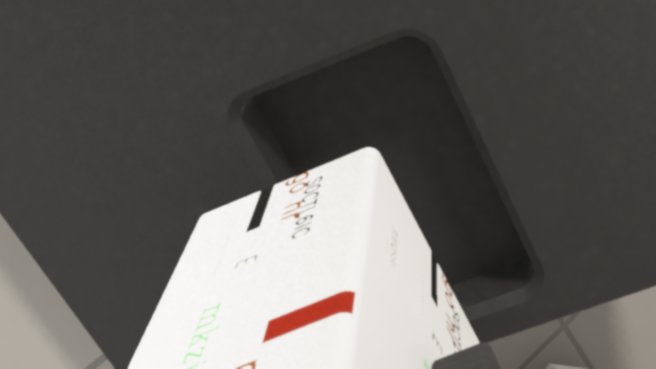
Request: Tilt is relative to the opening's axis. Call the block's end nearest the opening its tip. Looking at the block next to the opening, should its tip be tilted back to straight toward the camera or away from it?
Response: Its tip should be tilted back toward the camera.
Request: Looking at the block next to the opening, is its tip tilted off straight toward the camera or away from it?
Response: Its tip is tilted off away from the camera.
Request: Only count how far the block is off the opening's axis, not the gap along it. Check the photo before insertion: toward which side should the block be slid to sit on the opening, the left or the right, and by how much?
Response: The right, 3.0 mm
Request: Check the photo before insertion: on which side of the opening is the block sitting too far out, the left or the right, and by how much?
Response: The left, 3.0 mm
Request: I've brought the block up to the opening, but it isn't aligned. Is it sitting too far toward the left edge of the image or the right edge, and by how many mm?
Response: The left edge, 3.0 mm
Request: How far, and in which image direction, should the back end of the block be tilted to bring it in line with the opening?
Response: 3° to the left
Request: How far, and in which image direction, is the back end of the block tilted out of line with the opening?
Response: 3° to the right
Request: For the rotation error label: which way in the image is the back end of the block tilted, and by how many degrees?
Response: Right, 3°
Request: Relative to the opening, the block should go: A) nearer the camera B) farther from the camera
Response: A
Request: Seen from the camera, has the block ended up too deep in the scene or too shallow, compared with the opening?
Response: Too deep
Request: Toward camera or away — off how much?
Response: 11.4 mm away from the camera.
